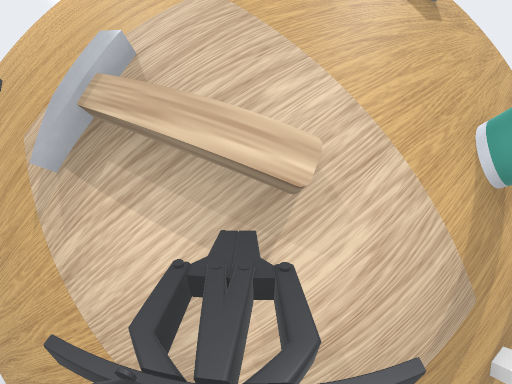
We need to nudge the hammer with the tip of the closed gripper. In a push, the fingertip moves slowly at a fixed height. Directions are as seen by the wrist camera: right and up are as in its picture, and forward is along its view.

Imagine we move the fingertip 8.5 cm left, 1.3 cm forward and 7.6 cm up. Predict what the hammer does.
It slides, and turns counterclockwise by about 10° (seen from above).

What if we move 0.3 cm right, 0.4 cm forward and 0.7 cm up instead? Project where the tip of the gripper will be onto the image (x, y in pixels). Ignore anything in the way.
(245, 225)

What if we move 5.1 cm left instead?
(150, 236)

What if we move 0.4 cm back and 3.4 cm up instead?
(237, 175)

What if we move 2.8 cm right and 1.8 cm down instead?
(291, 270)

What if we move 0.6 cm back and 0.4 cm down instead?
(237, 249)
